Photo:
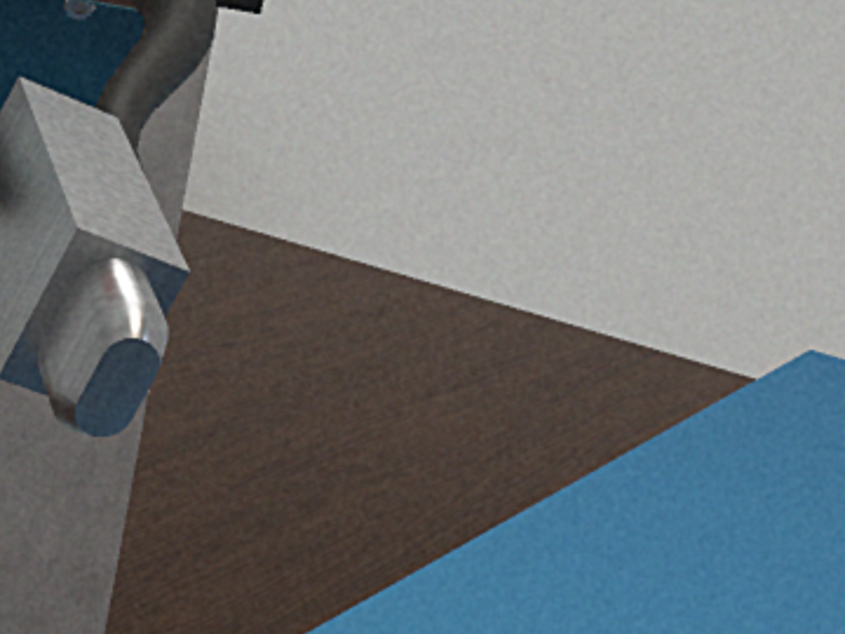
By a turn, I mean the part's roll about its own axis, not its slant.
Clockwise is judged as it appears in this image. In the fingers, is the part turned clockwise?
yes

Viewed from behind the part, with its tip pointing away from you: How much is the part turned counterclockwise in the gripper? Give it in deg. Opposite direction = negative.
16

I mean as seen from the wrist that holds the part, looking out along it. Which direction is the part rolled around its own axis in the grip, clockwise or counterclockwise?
counterclockwise

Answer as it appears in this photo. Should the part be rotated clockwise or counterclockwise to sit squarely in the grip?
counterclockwise
